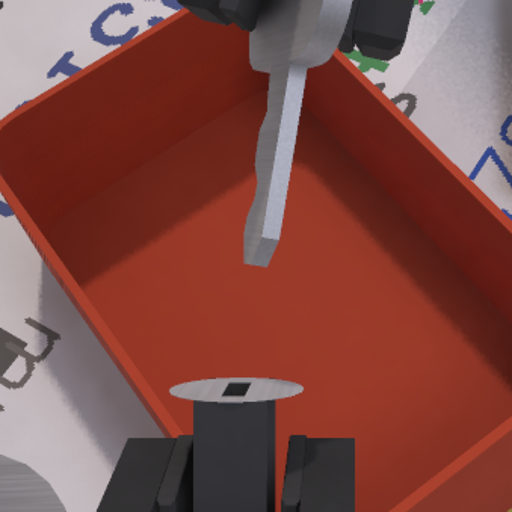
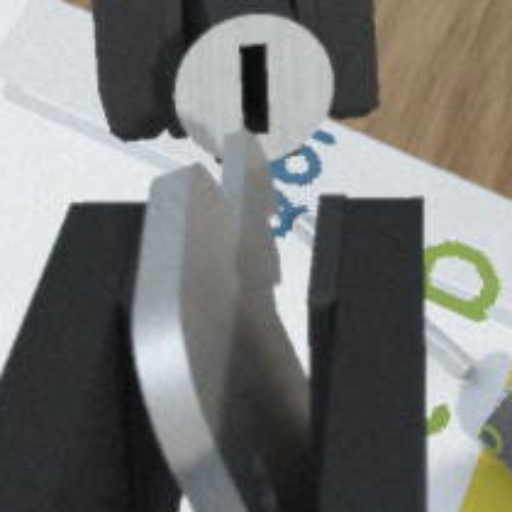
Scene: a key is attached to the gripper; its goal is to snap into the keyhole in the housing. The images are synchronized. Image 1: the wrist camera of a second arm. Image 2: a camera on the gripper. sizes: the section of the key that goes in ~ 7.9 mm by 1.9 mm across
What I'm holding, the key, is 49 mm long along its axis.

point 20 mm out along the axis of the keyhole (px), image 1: [236, 197]
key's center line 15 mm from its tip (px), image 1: [278, 124]
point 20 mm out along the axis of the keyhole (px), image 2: [290, 185]
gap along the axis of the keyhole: 13 mm
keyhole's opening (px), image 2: [254, 89]
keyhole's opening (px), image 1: [236, 389]
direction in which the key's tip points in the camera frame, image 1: [-0.16, 0.98, -0.07]
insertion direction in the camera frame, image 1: [0.00, 1.00, -0.01]
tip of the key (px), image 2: [253, 155]
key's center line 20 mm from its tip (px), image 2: [249, 288]
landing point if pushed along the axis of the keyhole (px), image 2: [232, 95]
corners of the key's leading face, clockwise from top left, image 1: [244, 263], [261, 265], [267, 267], [250, 264]
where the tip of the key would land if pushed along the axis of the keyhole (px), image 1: [255, 389]
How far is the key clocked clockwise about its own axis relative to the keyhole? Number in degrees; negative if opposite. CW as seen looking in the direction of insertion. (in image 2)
-20
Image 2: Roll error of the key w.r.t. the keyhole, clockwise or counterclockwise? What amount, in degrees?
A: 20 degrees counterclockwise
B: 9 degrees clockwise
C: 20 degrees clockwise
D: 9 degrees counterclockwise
A
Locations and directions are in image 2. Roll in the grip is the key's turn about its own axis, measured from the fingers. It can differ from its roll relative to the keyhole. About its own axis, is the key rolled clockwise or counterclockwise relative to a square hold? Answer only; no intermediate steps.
counterclockwise
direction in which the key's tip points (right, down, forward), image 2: [-0.07, -0.31, 0.95]
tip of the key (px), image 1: [255, 265]
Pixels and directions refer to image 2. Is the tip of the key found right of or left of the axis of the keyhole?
left
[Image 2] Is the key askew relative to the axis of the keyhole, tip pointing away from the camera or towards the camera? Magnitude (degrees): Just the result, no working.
1 degree towards
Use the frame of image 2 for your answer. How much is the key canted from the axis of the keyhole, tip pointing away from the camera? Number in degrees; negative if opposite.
-1
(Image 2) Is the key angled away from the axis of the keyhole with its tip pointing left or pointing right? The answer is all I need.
right
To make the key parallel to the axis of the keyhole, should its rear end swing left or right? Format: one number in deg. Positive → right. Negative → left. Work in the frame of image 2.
10
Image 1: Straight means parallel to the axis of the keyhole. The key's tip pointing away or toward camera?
toward
